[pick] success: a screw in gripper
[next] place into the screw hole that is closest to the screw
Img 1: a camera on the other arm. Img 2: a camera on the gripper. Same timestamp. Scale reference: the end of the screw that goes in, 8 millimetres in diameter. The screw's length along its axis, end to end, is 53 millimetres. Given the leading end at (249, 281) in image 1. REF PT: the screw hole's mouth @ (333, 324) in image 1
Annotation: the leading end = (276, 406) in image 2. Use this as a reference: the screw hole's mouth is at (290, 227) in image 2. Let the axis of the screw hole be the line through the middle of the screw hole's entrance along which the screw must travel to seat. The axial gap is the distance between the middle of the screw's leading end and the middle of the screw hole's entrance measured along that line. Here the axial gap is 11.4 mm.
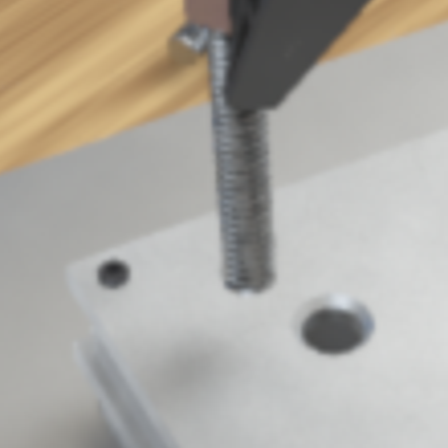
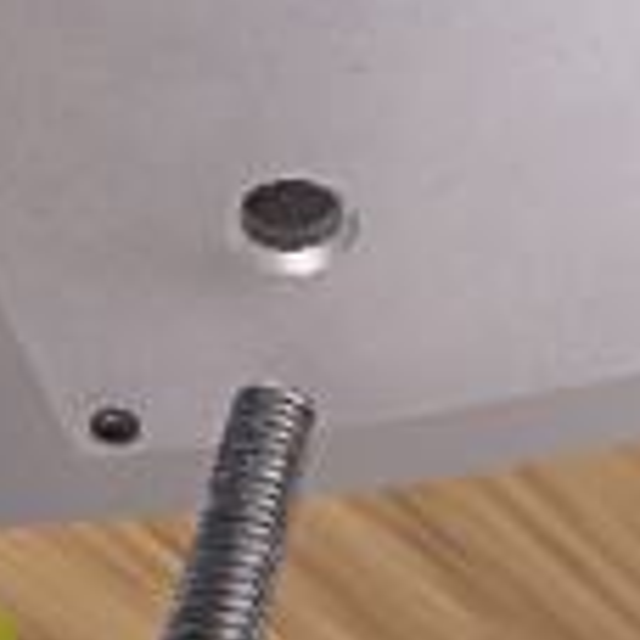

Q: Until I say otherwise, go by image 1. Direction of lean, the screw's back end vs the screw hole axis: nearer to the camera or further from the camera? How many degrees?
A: 10 degrees further
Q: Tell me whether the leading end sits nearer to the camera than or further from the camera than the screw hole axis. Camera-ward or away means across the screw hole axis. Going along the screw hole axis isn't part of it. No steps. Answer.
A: nearer
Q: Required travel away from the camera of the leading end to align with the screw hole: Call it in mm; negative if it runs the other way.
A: +2.1
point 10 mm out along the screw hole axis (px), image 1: (334, 278)
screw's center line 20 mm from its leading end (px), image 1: (243, 167)
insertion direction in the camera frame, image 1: [0.01, 0.63, 0.78]
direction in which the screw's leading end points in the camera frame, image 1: [0.05, 0.75, 0.66]
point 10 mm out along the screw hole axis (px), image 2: (290, 305)
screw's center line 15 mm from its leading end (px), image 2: (241, 535)
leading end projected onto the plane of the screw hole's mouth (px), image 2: (277, 316)
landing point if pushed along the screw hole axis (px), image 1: (250, 333)
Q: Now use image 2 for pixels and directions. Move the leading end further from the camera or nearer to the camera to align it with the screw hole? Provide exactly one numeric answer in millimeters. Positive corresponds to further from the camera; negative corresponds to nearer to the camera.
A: -12.5
